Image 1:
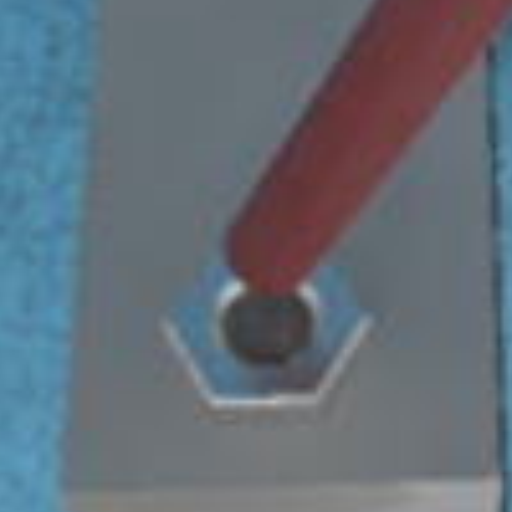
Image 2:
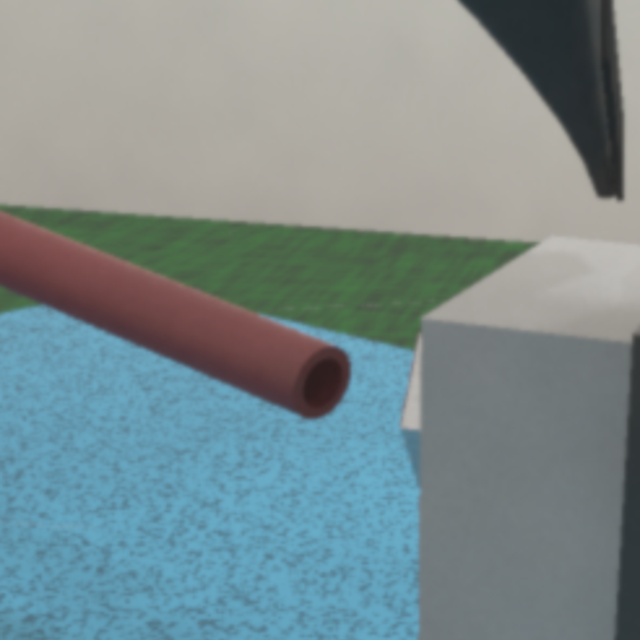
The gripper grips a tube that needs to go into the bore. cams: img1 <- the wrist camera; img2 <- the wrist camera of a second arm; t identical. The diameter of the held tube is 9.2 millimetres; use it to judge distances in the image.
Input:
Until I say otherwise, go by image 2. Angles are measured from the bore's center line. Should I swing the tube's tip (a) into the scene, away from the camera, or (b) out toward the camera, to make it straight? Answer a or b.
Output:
a

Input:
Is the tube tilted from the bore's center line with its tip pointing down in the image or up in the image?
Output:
down

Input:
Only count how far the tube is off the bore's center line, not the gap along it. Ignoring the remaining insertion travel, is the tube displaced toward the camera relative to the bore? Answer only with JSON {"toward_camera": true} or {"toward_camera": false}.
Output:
{"toward_camera": false}

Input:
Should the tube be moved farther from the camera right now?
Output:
No
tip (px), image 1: (269, 251)
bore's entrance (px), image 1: (266, 319)
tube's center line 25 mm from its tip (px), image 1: (341, 149)
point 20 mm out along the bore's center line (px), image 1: (249, 224)
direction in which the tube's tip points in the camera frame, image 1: [-0.37, 0.39, 0.84]
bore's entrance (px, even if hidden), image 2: (434, 397)
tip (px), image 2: (323, 383)
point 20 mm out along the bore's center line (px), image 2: (267, 377)
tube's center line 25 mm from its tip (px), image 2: (171, 319)
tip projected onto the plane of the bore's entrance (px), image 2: (438, 397)
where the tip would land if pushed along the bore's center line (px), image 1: (280, 316)
